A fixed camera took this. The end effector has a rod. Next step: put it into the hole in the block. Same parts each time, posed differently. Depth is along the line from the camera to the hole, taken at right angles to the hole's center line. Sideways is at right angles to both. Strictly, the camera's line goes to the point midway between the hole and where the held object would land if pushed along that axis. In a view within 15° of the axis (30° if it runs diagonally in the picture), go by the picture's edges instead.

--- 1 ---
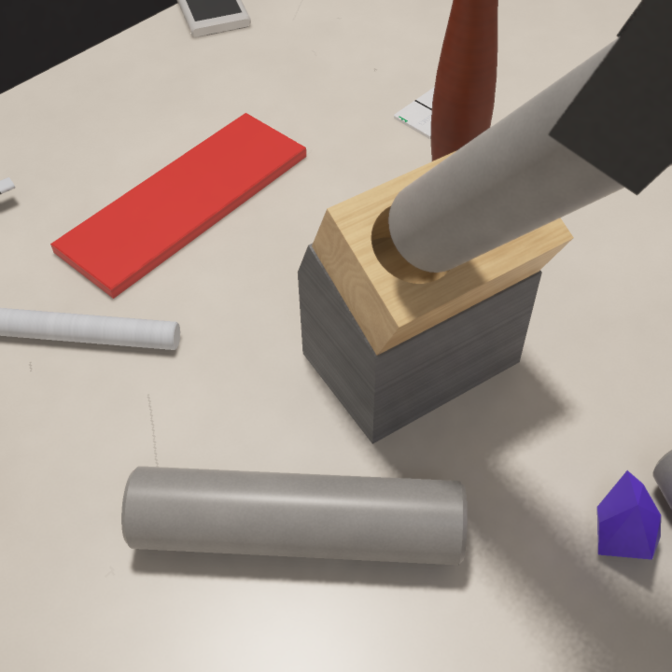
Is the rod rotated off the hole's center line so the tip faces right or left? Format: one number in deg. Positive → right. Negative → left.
-11
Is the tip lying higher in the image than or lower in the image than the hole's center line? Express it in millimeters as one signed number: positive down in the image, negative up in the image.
1.9
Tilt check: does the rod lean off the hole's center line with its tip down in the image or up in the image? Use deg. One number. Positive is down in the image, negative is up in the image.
-8
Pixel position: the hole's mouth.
(414, 242)
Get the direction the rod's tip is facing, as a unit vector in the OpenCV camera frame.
[-0.38, 0.17, 0.91]

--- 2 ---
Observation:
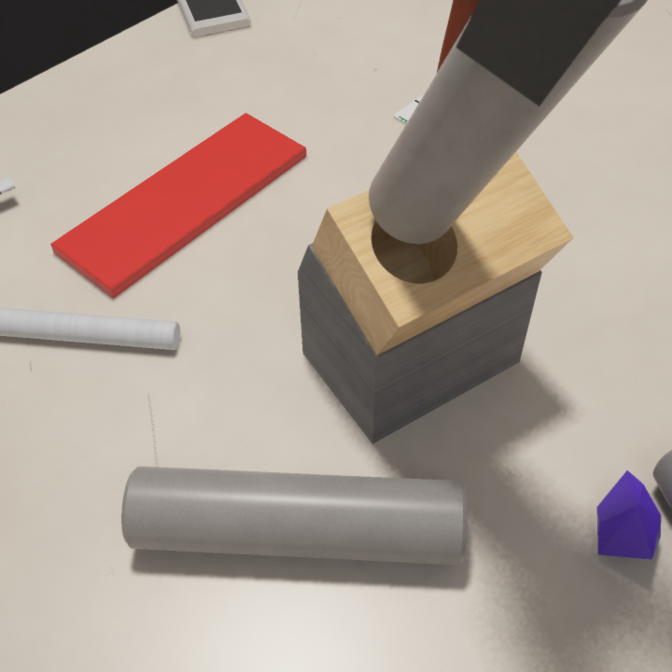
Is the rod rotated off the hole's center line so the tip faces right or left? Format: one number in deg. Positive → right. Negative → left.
-3
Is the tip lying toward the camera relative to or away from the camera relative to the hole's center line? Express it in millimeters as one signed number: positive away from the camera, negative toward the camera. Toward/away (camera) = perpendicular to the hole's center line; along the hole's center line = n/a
6.6
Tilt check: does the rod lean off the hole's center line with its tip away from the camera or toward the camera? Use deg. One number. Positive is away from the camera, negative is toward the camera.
0
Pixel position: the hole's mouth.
(414, 242)
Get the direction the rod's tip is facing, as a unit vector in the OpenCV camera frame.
[-0.24, 0.29, 0.93]

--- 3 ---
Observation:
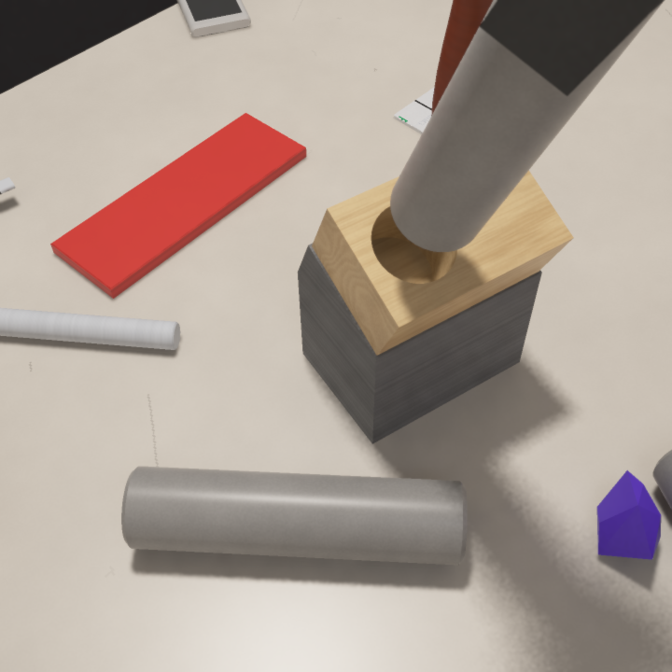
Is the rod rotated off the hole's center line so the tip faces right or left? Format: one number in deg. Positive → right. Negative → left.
0
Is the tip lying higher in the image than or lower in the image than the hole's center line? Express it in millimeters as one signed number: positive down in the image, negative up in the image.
0.0
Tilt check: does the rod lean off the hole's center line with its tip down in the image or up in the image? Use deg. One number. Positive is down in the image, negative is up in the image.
0
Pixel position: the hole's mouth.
(414, 242)
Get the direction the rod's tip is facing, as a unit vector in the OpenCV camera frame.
[-0.19, 0.32, 0.93]

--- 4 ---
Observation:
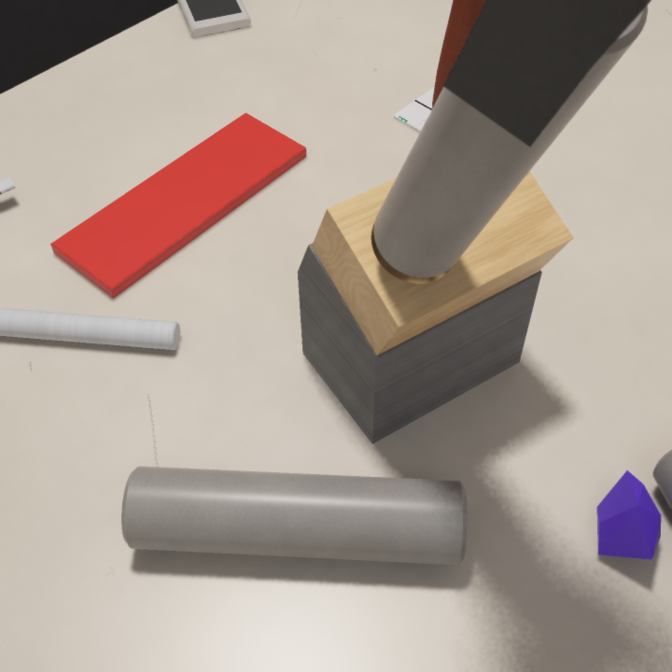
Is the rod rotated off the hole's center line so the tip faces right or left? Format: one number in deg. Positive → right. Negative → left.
1
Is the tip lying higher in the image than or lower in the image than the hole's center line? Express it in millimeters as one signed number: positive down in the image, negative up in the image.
2.8
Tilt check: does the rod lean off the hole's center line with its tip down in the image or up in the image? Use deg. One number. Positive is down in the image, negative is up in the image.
-1
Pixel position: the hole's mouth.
(414, 242)
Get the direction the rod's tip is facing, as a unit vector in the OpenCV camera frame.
[-0.18, 0.30, 0.94]

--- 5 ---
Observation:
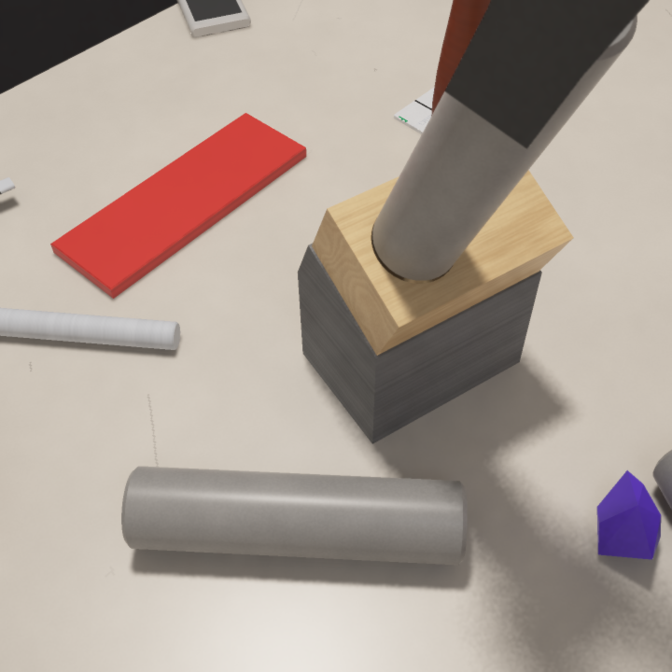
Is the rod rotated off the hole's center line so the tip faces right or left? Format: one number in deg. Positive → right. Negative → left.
0
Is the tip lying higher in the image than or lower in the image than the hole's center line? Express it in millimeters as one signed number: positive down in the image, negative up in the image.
0.0
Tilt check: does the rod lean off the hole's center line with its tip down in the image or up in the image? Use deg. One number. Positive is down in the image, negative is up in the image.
0
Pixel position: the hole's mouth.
(414, 242)
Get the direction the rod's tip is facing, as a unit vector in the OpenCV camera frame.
[-0.20, 0.33, 0.92]

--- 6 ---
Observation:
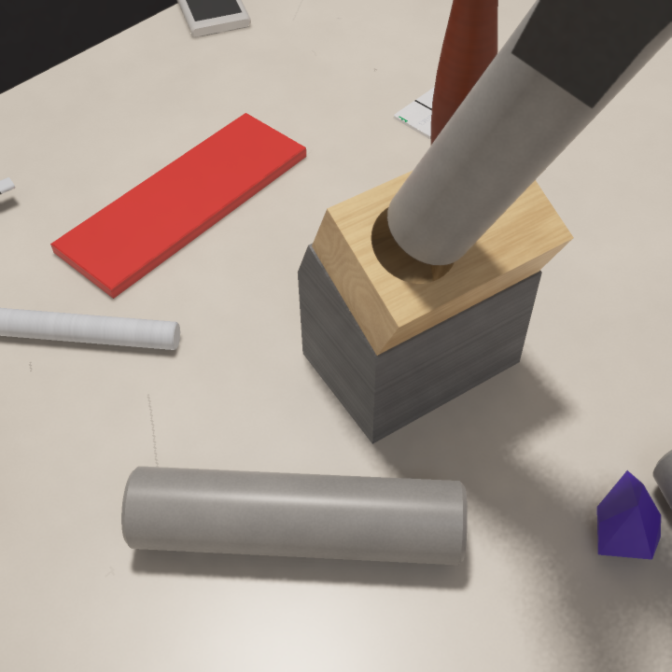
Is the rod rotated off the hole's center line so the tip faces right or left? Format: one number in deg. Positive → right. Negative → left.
-4
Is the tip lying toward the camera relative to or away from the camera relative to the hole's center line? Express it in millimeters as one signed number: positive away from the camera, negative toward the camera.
2.9
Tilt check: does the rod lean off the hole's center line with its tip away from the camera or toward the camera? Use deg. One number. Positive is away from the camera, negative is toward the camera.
-9
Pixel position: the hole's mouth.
(414, 242)
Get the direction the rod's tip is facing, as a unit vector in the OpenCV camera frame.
[-0.33, 0.39, 0.86]

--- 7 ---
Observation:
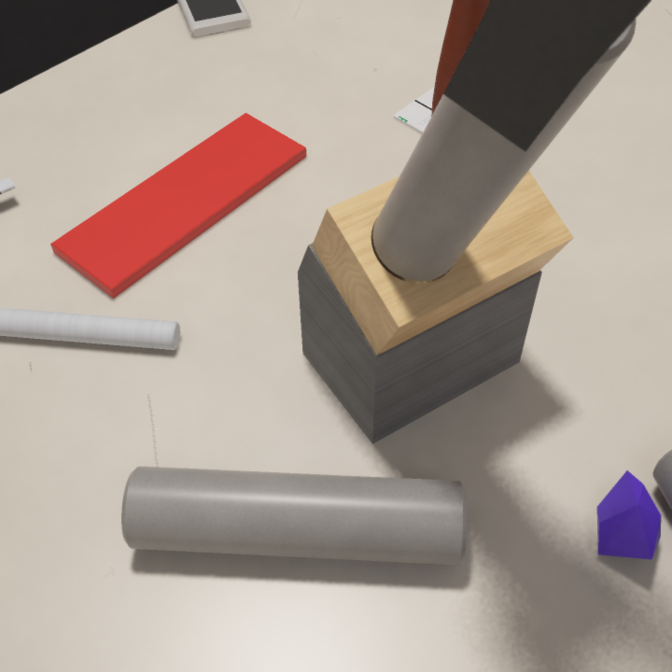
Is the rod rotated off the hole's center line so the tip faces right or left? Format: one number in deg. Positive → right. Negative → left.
0
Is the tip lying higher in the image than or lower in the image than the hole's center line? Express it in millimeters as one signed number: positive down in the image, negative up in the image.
0.0
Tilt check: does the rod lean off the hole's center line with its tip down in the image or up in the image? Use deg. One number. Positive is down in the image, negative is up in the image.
0
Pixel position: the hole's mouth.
(414, 242)
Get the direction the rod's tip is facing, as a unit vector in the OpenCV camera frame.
[-0.19, 0.32, 0.93]

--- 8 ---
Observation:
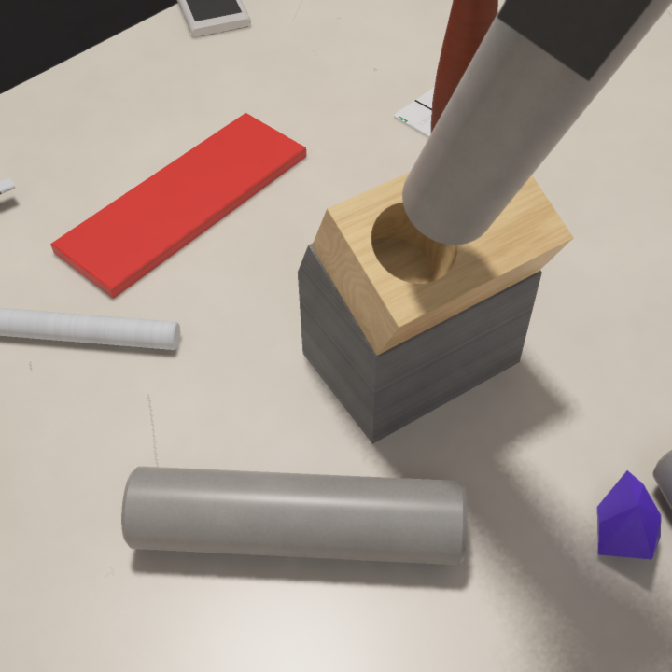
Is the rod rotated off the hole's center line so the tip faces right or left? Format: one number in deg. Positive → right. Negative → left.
0
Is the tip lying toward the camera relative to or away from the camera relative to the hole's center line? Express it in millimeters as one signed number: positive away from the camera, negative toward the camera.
3.4
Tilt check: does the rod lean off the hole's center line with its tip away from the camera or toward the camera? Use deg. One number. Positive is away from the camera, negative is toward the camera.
0
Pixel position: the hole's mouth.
(414, 242)
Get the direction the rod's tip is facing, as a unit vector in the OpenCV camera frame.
[-0.20, 0.33, 0.92]
